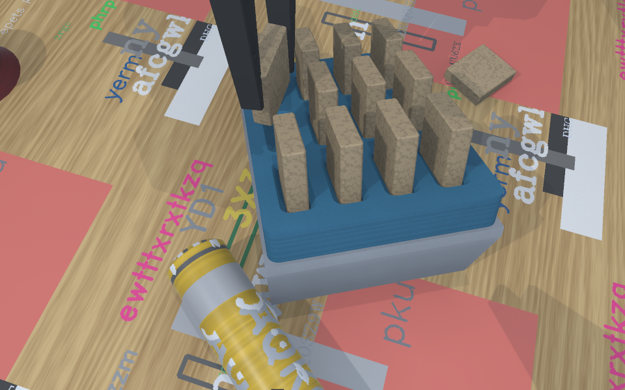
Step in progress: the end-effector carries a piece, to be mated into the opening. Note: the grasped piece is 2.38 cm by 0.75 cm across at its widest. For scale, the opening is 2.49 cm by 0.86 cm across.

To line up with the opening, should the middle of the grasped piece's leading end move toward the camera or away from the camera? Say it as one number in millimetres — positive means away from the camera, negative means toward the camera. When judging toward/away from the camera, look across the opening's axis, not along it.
-0.7
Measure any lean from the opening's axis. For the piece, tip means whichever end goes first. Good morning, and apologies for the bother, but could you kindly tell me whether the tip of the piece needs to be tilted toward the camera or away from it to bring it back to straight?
Toward
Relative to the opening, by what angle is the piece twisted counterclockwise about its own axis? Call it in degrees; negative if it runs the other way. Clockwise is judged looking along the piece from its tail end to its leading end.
-27.4
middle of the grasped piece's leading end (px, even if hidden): x=272, y=100
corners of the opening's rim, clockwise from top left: x=265, y=115, x=285, y=112, x=294, y=146, x=272, y=149
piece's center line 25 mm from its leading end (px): x=266, y=54
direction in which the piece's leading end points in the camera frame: [0.01, 0.46, 0.89]
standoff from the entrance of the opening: 13.4 mm
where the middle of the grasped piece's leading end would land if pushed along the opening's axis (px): x=275, y=129
